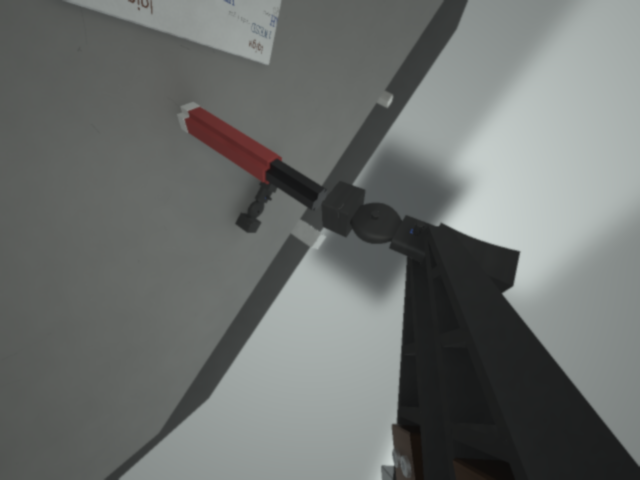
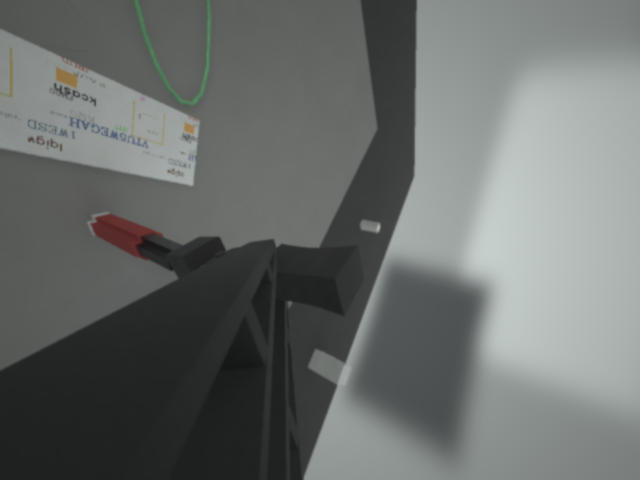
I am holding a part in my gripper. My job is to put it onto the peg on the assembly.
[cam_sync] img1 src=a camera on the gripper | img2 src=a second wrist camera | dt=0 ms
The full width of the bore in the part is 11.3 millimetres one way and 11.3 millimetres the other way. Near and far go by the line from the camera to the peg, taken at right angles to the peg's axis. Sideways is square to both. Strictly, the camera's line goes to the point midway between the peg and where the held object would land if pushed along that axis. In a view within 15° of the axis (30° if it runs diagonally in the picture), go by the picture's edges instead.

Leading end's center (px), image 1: (331, 204)
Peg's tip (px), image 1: (319, 200)
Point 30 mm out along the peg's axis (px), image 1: (376, 236)
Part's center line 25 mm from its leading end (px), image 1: (383, 225)
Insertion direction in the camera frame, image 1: [-0.80, -0.56, 0.22]
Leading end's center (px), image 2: (193, 262)
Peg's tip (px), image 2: (182, 260)
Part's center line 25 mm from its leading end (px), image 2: (233, 266)
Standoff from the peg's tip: 5.3 mm
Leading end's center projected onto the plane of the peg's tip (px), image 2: (186, 258)
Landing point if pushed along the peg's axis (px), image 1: (321, 198)
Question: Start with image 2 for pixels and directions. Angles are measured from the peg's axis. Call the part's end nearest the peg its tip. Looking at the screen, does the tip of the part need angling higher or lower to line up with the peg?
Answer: Higher
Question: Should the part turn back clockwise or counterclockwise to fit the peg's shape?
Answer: clockwise
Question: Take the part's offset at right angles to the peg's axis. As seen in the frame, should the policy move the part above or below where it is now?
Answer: Below
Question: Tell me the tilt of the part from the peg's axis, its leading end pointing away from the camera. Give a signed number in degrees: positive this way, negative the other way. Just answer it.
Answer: 7
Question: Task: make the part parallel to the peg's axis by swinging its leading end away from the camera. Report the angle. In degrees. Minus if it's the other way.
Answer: -7
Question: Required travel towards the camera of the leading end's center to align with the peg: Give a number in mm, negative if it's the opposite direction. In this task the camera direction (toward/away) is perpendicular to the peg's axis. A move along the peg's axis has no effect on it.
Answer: 1.0
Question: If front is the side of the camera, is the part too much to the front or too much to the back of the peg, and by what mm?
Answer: Too much to the back, 1.0 mm.
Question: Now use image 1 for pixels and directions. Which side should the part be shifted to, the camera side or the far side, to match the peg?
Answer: The camera side, 1.0 mm.
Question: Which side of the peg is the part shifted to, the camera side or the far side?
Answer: The far side, 1.0 mm.
